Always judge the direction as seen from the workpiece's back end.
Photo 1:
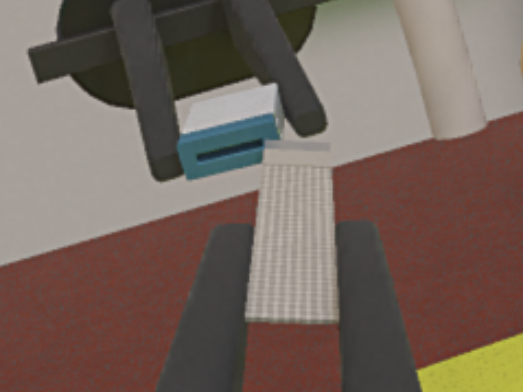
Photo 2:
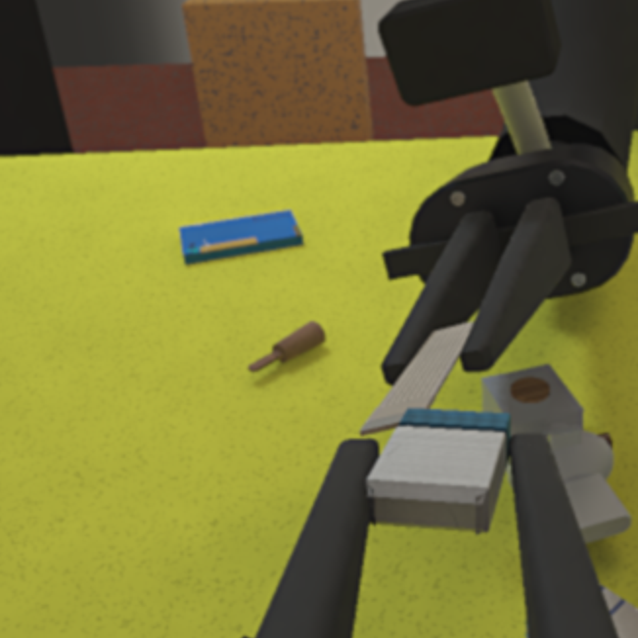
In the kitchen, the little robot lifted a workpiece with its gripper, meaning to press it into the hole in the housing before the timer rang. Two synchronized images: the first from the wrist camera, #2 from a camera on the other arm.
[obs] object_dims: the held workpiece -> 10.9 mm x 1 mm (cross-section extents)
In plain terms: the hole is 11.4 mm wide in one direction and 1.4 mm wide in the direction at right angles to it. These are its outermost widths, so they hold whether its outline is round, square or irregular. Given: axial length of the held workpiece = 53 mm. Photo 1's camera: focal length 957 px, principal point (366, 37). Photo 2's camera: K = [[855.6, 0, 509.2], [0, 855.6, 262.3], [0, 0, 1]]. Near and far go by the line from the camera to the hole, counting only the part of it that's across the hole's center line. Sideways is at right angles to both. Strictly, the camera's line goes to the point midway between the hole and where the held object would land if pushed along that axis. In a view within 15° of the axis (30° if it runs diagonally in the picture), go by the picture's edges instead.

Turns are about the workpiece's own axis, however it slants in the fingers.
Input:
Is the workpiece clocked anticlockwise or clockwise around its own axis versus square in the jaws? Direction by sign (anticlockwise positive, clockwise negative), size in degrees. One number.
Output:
-4
